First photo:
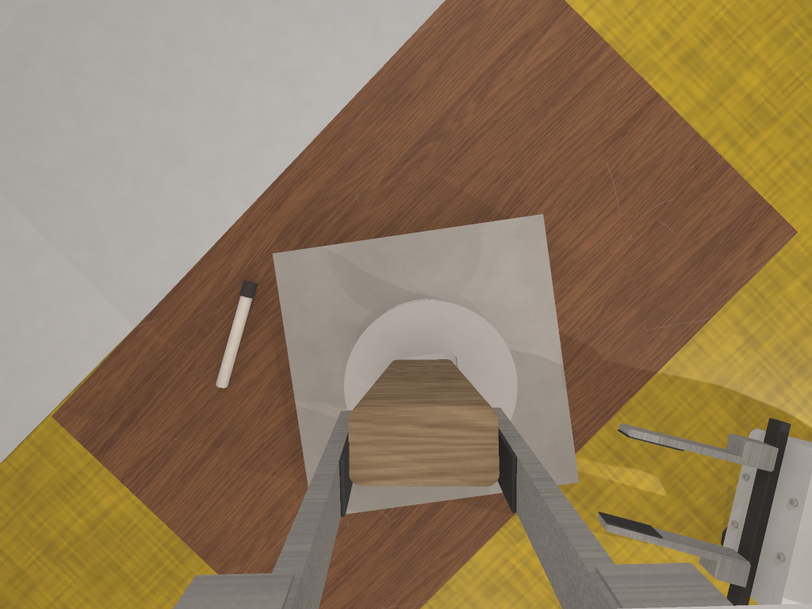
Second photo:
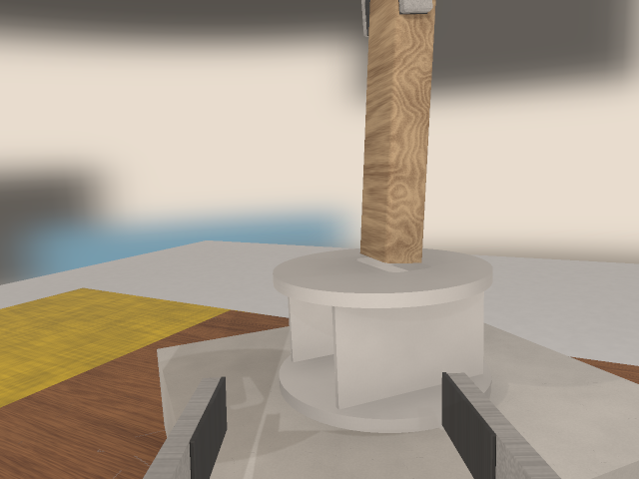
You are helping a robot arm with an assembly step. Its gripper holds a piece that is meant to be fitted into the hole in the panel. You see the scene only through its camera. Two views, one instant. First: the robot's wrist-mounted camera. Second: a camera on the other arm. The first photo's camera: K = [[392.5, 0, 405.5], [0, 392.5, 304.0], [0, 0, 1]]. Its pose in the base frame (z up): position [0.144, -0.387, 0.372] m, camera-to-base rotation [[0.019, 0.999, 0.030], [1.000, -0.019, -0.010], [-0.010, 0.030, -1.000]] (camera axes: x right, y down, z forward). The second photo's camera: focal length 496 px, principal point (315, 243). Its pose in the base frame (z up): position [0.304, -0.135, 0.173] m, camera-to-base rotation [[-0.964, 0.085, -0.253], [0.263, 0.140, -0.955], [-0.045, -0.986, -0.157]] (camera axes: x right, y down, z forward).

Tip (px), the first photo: (422, 375)
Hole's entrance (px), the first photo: (424, 374)
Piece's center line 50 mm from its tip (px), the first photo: (422, 388)
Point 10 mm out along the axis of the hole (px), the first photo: (425, 377)
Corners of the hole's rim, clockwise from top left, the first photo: (388, 360), (455, 350), (461, 388), (393, 398)
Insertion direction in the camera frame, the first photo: [0.01, -0.03, 1.00]
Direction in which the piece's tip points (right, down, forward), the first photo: [0.04, 0.05, 1.00]
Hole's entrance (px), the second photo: (391, 262)
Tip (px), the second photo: (389, 257)
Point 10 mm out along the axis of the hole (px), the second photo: (391, 244)
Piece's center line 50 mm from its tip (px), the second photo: (393, 164)
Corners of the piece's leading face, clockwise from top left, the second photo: (358, 252), (392, 252), (424, 263), (386, 263)
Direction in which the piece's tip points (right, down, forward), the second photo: [-0.03, 0.99, 0.11]
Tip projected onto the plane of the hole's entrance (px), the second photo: (389, 262)
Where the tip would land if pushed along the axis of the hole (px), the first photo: (421, 375)
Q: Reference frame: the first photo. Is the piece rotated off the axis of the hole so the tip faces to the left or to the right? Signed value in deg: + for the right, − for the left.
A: +2
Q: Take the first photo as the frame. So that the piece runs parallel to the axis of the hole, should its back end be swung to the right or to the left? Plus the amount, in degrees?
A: Right, 2°
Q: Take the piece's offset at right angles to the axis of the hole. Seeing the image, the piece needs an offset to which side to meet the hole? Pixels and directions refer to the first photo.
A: The right
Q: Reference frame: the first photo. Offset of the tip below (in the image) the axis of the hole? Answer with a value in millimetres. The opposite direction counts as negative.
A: +0.5
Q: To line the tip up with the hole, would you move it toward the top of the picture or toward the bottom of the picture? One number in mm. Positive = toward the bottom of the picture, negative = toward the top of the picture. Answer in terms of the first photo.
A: -0.5
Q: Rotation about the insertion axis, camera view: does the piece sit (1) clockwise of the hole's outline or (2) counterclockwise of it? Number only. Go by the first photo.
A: 1
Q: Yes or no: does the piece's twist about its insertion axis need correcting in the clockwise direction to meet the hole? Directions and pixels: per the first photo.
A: No
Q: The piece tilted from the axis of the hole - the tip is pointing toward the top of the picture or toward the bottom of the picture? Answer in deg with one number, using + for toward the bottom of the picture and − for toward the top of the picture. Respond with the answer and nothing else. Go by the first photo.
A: +5
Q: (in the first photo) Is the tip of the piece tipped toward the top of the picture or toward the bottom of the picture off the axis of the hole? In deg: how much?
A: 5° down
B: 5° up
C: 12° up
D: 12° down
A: A
